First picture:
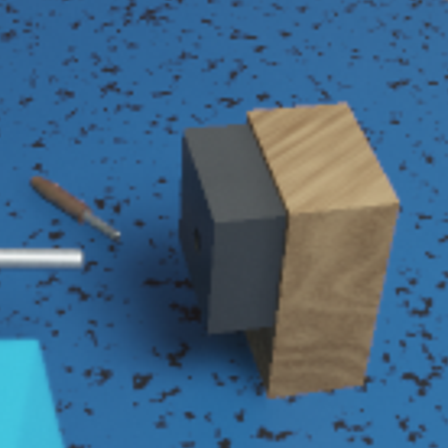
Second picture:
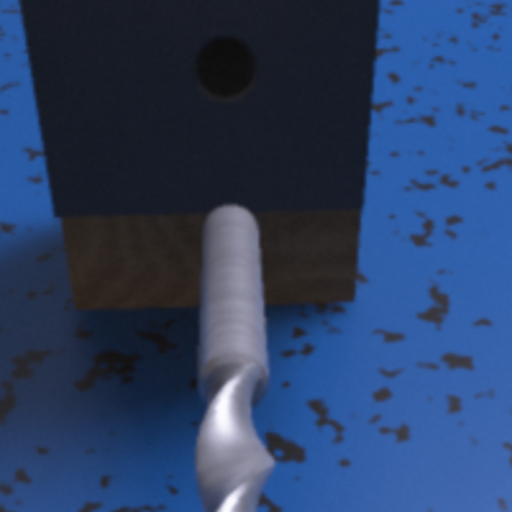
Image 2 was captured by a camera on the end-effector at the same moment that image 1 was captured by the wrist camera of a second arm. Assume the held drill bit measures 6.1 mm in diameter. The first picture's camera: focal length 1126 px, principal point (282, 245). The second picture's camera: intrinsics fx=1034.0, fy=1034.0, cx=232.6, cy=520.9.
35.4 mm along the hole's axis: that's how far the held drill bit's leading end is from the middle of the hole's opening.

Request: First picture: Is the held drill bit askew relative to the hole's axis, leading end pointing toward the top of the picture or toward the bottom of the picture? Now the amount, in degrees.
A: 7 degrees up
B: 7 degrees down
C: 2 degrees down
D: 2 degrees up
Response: B

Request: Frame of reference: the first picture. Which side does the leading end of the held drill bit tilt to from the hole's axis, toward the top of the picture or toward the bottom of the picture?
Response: down

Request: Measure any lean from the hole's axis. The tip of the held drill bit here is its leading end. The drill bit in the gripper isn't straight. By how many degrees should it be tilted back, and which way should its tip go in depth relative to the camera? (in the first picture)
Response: 6°, tip toward the camera

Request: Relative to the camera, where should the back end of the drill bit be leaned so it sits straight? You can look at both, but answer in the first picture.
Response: Away from the camera

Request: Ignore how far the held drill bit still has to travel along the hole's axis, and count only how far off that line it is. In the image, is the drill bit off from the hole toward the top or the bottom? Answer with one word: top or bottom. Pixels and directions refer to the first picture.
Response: bottom
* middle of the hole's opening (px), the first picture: (196, 240)
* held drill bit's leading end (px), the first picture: (81, 259)
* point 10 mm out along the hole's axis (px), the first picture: (164, 243)
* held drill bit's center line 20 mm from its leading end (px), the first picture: (14, 258)
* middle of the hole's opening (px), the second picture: (225, 70)
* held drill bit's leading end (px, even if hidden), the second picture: (230, 230)
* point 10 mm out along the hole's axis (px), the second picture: (226, 104)
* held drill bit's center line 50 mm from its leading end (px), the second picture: (235, 495)
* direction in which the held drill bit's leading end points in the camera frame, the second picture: [-0.01, -0.61, 0.79]
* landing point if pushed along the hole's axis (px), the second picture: (226, 90)
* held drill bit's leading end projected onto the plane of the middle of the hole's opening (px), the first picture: (196, 247)

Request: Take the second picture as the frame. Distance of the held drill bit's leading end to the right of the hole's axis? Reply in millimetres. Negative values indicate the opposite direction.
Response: 0.0

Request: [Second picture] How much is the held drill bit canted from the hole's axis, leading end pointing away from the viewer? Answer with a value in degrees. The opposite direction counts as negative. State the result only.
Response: 9

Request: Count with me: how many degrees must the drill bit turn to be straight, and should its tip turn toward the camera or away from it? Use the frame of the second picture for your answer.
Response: 9 degrees, toward the camera.

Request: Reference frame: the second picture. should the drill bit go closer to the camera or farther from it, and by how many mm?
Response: closer to the camera, 2.7 mm

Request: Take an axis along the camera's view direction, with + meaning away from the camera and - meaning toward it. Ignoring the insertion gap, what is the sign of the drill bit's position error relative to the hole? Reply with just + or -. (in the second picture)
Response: +
